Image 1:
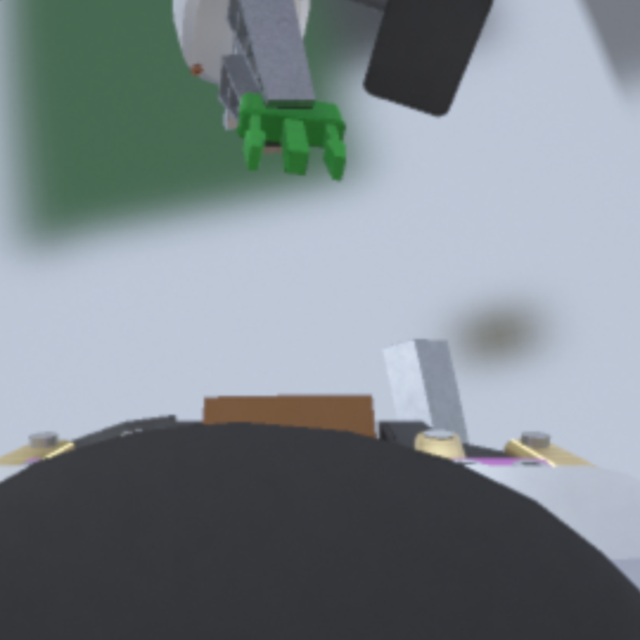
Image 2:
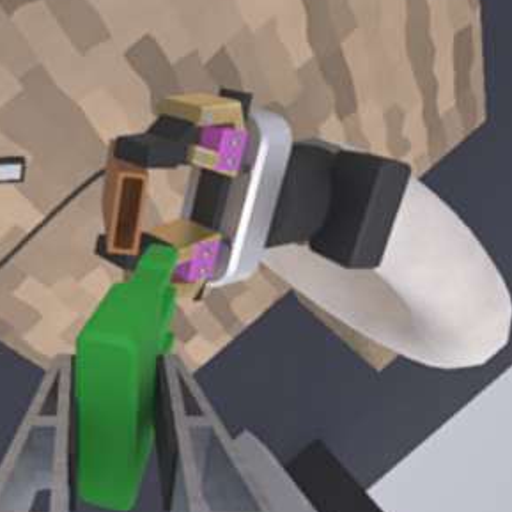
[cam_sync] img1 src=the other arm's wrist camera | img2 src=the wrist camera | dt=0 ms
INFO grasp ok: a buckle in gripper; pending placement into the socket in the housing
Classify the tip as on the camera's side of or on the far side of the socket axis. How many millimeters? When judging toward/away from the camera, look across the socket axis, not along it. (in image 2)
3.6 mm to the camera's side

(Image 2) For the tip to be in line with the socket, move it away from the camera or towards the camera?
away

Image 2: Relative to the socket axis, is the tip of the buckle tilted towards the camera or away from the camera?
away

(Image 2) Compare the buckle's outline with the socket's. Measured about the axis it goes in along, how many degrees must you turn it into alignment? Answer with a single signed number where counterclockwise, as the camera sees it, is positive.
-7 degrees

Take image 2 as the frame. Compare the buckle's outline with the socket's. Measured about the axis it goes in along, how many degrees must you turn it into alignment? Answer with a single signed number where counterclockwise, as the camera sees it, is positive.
-7 degrees

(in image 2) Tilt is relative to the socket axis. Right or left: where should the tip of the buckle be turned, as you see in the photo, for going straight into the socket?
left

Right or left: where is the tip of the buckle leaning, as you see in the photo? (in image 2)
right

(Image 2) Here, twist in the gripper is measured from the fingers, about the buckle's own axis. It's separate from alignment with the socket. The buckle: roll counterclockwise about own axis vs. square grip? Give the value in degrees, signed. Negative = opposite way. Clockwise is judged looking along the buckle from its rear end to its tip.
0

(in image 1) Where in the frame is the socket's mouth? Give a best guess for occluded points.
(287, 409)

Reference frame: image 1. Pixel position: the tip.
(297, 163)

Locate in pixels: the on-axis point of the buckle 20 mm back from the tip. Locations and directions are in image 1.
(293, 138)

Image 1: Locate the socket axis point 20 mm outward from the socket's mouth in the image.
(284, 324)

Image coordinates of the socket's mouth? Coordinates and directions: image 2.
(128, 214)

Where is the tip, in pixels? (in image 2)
(163, 294)

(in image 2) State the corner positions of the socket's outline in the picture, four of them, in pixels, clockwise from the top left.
(122, 176), (144, 178), (133, 250), (112, 248)

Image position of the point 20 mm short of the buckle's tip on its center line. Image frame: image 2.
(144, 335)

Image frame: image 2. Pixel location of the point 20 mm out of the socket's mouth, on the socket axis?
(133, 234)

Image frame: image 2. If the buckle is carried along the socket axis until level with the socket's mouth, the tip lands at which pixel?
(133, 202)

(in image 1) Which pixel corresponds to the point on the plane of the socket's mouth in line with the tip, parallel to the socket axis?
(311, 405)

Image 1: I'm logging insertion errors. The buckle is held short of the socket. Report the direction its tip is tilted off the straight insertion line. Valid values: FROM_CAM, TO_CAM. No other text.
TO_CAM

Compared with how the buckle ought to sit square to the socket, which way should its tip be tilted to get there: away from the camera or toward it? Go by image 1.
Away from the camera

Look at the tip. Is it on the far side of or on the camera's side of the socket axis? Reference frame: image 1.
camera's side
